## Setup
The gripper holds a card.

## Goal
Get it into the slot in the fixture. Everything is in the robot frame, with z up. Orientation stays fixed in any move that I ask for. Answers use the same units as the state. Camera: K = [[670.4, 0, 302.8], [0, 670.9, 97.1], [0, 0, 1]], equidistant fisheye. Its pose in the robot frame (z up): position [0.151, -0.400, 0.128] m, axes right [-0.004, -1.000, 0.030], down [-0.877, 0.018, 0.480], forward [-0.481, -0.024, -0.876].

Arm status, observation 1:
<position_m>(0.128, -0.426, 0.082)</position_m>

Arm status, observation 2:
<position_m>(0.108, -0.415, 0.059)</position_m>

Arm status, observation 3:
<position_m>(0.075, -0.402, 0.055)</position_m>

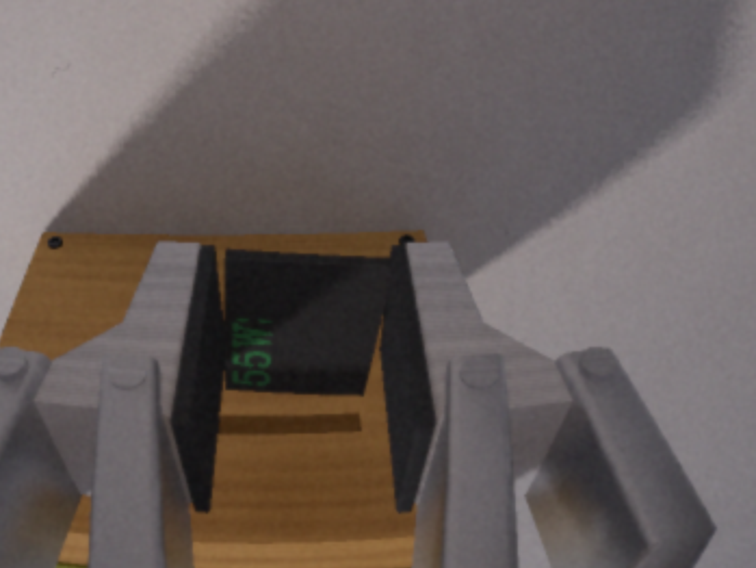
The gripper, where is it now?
(0.075, -0.402, 0.055)

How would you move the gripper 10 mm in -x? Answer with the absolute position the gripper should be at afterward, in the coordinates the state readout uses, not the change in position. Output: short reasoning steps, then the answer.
Now at (0.075, -0.402, 0.055)
Move by (-0.010, 0.000, 0.000)
x: 0.075 - 0.010 = 0.065
y: -0.402 + 0.000 = -0.402
z: 0.055 + 0.000 = 0.055
=> (0.065, -0.402, 0.055)

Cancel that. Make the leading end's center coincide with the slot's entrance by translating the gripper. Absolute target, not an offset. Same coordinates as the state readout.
(0.064, -0.401, 0.055)
